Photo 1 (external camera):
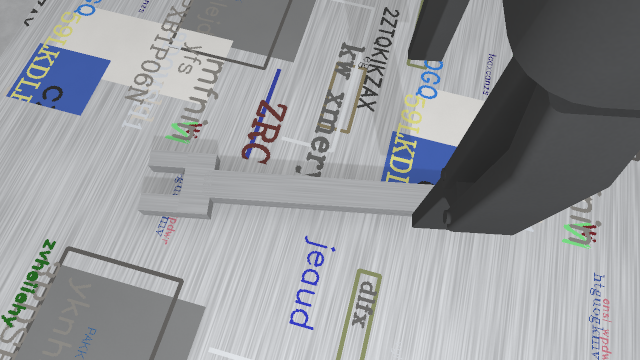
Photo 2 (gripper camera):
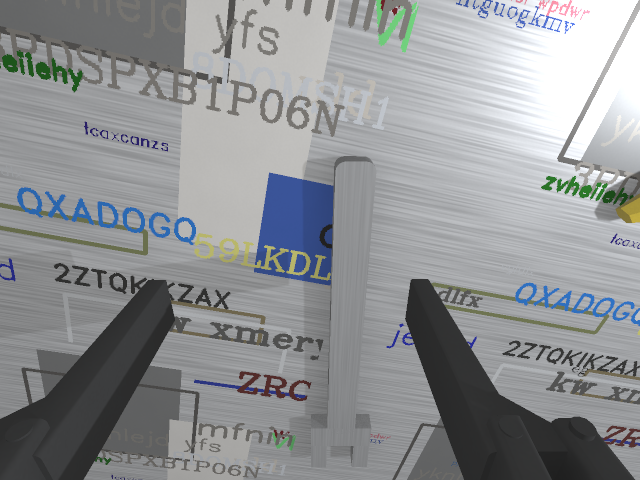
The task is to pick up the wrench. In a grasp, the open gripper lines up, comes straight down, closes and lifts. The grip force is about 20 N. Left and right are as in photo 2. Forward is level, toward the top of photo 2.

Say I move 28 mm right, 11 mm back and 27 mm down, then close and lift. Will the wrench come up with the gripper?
No
